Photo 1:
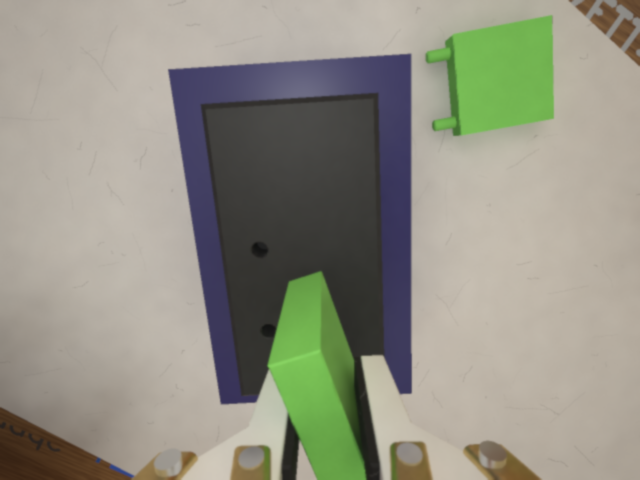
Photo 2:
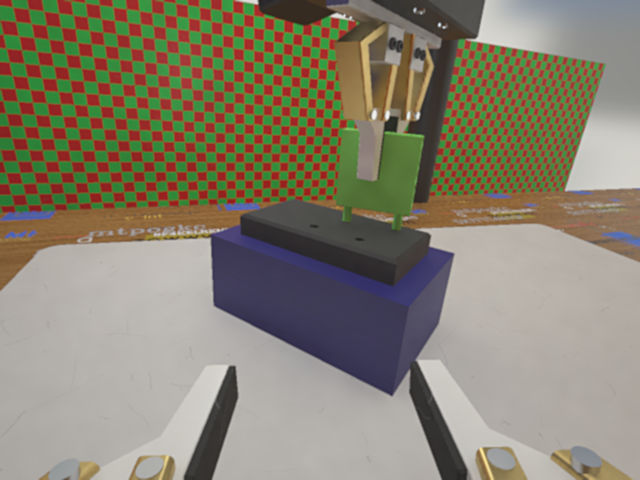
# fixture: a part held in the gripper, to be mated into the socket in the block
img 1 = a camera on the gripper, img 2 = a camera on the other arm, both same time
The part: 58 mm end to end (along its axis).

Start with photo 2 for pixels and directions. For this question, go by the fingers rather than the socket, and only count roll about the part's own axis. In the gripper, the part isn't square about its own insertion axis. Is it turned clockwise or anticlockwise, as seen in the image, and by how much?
anticlockwise, 17.5°
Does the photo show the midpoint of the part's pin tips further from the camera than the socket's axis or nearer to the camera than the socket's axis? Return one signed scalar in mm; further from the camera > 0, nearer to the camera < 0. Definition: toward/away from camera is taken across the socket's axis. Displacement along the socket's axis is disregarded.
15.0
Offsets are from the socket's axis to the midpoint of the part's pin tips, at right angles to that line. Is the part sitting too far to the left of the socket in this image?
No
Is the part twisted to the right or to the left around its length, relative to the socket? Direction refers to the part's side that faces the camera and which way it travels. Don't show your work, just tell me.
right
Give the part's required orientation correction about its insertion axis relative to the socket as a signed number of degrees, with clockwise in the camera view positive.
15.2°
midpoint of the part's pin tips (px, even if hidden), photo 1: (327,320)
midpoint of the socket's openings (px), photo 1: (264,291)
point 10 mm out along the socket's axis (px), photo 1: (259,303)
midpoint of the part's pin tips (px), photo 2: (370,225)
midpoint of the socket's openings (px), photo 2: (336,232)
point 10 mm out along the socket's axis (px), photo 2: (337,216)
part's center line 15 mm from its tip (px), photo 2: (373,202)
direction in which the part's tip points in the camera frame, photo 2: [-0.07, 0.93, 0.36]
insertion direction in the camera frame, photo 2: [-0.07, 0.93, 0.36]
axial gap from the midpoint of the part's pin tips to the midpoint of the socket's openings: 1.8 mm
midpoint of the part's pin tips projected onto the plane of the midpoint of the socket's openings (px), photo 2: (370,228)
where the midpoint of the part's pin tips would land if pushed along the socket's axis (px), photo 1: (327,318)
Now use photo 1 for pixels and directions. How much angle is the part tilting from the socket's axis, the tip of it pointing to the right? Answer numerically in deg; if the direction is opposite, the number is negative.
0.0
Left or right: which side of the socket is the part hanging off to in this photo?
right
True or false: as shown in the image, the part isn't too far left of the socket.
True
